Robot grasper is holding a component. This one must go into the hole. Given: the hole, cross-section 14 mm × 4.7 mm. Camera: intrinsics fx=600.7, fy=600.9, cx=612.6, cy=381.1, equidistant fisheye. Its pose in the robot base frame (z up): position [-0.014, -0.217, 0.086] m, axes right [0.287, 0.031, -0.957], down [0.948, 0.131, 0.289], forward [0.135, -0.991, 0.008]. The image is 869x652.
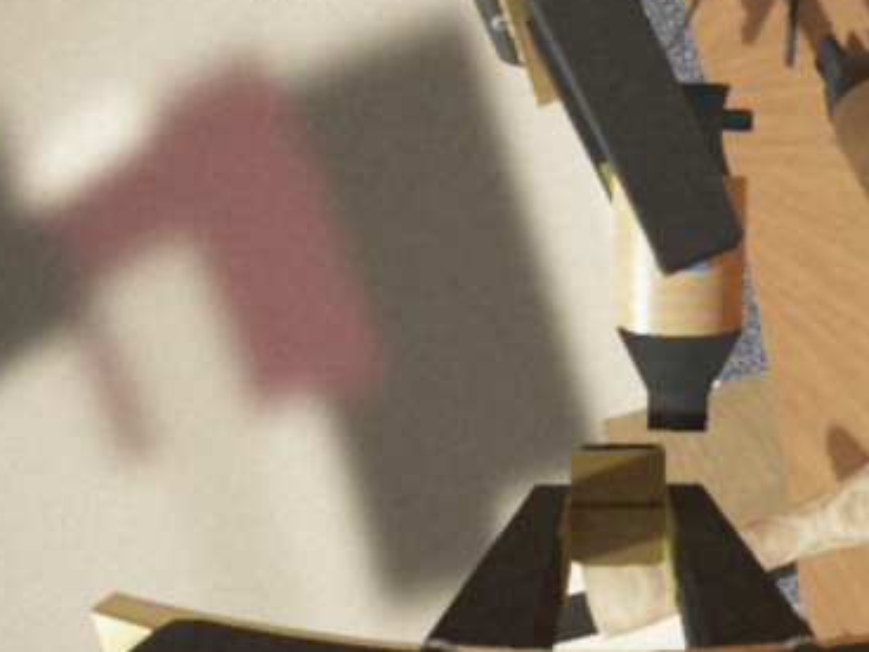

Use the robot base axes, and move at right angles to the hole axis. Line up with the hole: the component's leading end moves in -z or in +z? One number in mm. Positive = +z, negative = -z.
12
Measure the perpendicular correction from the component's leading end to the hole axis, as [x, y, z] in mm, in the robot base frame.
[-3.7, 4.6, 11.8]
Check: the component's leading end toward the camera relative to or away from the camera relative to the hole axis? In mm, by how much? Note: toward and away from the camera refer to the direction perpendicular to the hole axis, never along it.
Unclear from this view: somewhere between 2 mm away and 13 mm away. I'd look again from closer, or from another side.
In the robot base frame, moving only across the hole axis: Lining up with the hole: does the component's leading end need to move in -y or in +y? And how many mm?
Hard to tell from this view: somewhere between 0 mm and 11 mm +y. I'd look again from closer, or from another side.
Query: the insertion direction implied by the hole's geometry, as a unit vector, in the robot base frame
[0.96, 0.06, 0.28]
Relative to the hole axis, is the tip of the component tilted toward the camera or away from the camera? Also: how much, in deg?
away, 16.2 degrees
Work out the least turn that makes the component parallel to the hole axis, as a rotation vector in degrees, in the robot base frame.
[-4, -1, 16]
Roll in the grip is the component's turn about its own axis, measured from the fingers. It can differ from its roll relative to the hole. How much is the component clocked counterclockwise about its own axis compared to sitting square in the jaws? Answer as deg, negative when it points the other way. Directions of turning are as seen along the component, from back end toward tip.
-5.2
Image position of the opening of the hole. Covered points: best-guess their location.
(617, 446)
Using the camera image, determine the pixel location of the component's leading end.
(677, 428)
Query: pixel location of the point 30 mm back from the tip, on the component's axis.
(679, 283)
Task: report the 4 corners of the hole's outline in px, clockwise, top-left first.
(582, 445), (652, 444), (653, 448), (581, 449)
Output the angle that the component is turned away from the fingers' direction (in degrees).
27.5 degrees
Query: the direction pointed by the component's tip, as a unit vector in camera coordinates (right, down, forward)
[0.02, 0.94, 0.35]
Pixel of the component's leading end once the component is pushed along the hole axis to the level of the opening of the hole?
(677, 441)
